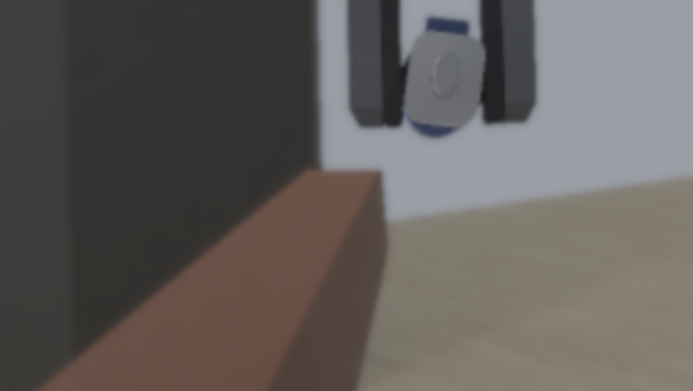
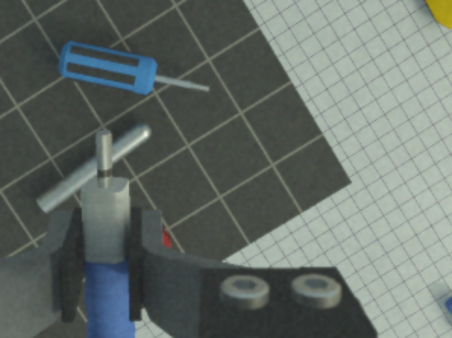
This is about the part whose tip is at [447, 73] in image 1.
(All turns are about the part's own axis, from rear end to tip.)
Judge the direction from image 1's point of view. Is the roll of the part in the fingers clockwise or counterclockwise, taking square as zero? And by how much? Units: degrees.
clockwise, 8.6°
